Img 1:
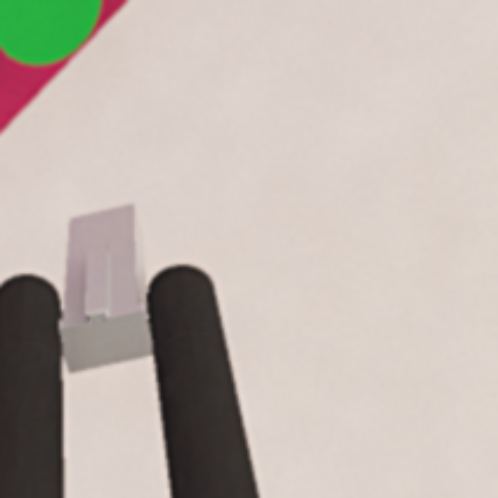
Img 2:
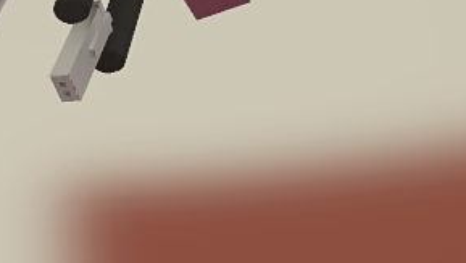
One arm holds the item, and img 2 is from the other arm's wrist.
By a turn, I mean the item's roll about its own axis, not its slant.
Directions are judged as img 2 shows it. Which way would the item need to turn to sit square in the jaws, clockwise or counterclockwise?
counterclockwise
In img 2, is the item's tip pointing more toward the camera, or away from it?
toward
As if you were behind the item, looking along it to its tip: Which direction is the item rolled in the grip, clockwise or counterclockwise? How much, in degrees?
12 degrees counterclockwise
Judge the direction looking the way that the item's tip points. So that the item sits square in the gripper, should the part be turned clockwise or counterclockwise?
clockwise
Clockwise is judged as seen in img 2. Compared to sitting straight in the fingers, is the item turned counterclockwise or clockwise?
clockwise
